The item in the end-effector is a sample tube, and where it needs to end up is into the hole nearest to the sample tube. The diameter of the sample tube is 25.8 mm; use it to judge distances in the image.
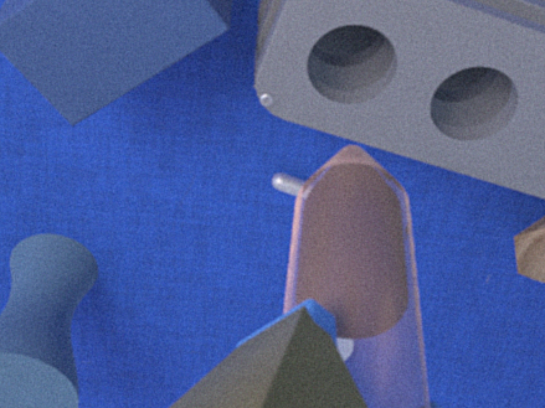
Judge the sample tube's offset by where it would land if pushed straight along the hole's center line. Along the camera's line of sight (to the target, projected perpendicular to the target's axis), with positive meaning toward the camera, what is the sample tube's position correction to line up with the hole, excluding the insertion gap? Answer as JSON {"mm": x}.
{"mm": 2}
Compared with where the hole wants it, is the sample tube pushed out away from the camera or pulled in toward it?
Pushed out
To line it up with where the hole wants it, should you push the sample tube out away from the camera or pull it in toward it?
Pull in
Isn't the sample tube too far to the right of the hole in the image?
No
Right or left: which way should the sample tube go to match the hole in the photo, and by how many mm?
Right, 4 mm
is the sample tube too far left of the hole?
yes
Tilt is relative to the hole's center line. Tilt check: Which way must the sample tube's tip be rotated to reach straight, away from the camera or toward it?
The tip must be rotated 4° toward the camera.
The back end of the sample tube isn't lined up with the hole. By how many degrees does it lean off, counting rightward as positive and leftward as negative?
-5°
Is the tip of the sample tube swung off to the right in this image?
Yes.
